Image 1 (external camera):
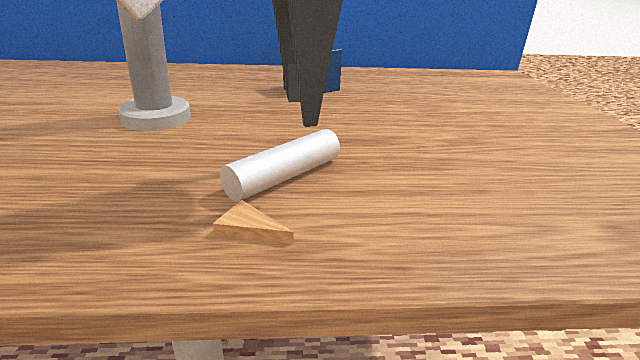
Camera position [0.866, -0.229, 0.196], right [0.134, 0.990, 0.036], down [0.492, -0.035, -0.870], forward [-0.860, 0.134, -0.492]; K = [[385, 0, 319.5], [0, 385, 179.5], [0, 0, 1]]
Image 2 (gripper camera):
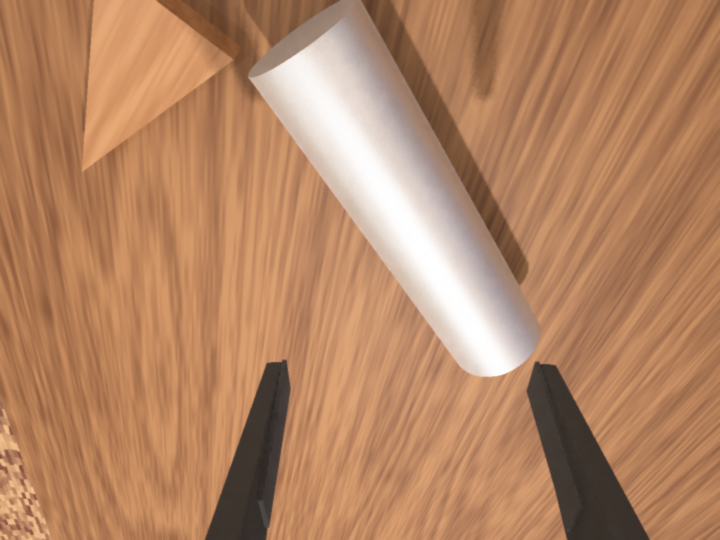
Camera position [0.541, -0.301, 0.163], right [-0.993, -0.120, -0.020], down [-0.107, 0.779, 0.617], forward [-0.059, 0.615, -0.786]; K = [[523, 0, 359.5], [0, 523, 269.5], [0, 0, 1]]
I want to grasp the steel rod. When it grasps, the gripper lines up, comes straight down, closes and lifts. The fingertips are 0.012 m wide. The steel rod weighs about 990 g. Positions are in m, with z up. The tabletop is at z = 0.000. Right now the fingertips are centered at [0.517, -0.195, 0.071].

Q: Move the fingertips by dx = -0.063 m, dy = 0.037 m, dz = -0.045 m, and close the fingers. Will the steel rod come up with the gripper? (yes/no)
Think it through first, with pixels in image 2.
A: Open fingertips: [463, 361] and [631, 362]
Their height above the table: 0.026 m
Way in: a finger hits the steel rod at [465, 360].
Answer: no
